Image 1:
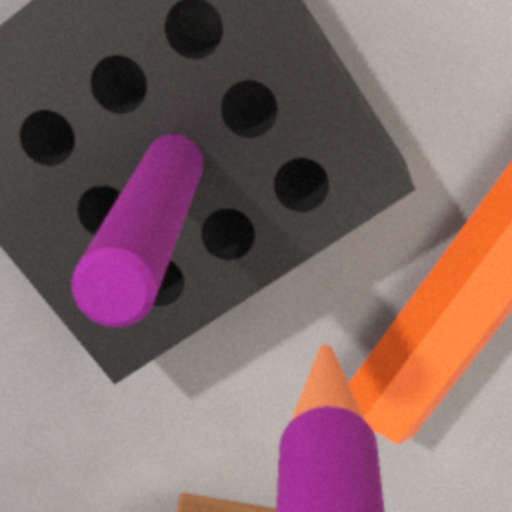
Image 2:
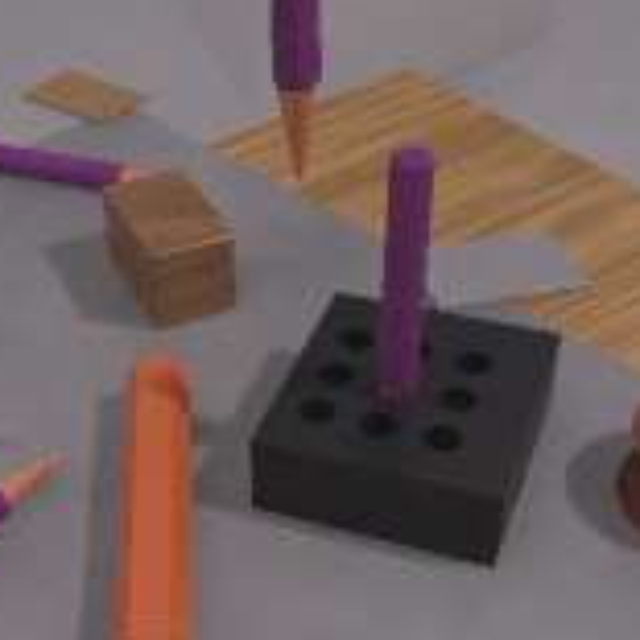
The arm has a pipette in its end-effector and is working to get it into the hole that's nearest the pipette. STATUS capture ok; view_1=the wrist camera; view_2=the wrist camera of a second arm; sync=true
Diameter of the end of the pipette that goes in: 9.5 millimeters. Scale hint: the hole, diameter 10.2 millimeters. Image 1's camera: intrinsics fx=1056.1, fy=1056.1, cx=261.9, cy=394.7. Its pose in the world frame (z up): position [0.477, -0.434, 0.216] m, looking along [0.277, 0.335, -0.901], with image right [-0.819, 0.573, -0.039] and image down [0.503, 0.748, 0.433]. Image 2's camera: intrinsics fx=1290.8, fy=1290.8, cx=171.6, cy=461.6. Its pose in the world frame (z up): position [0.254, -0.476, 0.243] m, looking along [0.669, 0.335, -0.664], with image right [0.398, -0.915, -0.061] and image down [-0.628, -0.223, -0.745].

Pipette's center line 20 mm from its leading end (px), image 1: [327, 431]
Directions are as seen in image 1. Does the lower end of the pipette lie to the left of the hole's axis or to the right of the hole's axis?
Right
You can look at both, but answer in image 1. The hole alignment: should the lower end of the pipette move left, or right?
Left
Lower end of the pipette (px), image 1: [325, 351]
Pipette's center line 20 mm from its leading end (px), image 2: [297, 94]
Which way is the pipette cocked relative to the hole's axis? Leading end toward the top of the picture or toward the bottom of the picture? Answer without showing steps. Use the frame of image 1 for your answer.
Up
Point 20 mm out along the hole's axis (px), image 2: [318, 350]
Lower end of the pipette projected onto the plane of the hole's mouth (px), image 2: [298, 408]
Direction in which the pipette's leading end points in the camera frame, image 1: [0.04, -0.48, 0.88]
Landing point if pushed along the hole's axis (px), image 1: [320, 204]
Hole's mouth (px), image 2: [317, 410]
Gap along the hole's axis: 68.7 mm
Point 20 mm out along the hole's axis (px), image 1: [300, 215]
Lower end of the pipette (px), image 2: [299, 177]
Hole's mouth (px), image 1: [301, 185]
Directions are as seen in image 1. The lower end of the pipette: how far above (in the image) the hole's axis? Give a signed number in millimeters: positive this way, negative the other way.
-3.6
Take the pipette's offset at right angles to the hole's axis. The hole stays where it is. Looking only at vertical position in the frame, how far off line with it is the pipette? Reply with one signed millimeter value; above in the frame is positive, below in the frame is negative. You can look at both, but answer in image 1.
-3.6 mm
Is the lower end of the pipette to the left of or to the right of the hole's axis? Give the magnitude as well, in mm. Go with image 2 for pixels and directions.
Left, 5.0 mm
